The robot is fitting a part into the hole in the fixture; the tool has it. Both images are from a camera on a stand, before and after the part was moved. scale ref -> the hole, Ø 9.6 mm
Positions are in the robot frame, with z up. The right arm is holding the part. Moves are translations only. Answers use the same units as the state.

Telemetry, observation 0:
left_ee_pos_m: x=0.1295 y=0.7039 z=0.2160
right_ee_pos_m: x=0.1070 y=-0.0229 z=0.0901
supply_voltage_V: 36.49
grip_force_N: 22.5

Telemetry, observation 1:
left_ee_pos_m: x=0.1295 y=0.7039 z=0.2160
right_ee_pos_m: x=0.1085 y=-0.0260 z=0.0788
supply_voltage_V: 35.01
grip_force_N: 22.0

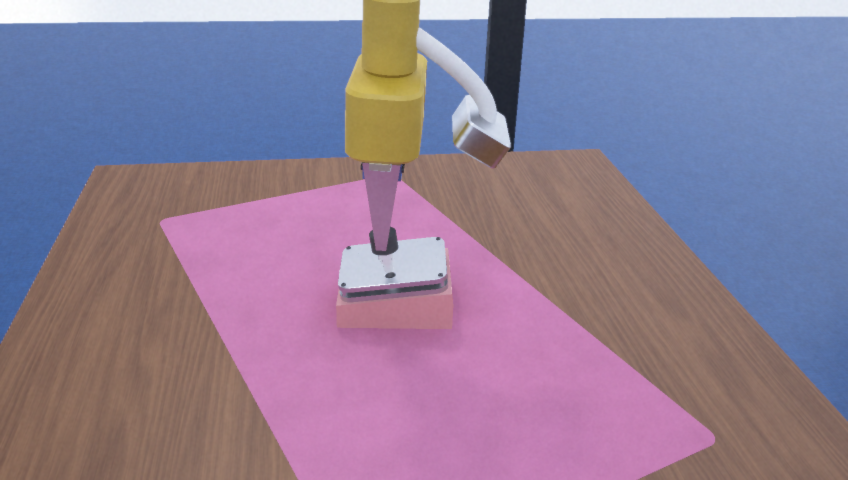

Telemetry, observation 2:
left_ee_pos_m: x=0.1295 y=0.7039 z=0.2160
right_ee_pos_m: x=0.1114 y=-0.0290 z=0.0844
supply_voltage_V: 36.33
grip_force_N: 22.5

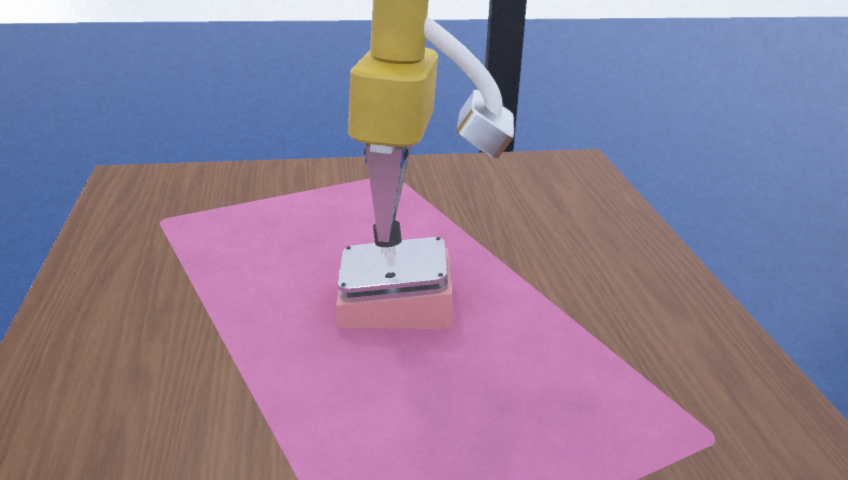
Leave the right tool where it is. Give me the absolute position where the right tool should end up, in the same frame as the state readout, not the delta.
x=0.1114 y=-0.0290 z=0.0844
